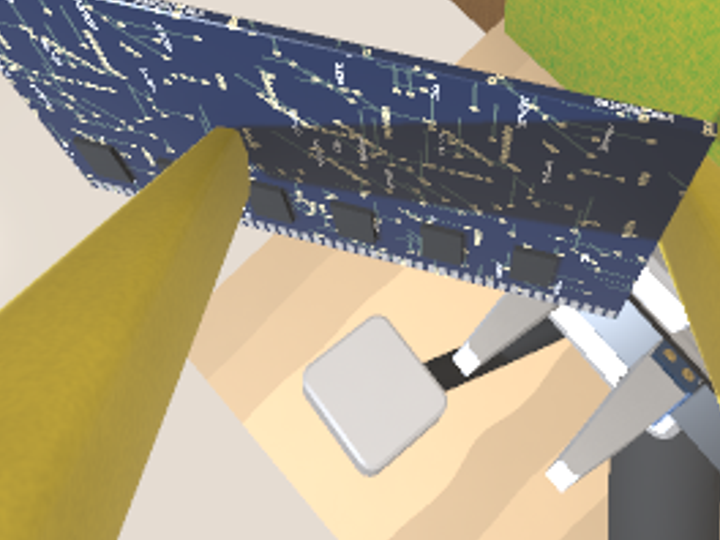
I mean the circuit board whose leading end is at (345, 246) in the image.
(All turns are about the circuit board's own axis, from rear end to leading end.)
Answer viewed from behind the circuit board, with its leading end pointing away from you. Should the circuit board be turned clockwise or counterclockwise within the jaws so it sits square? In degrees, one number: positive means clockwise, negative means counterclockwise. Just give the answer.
-14.5
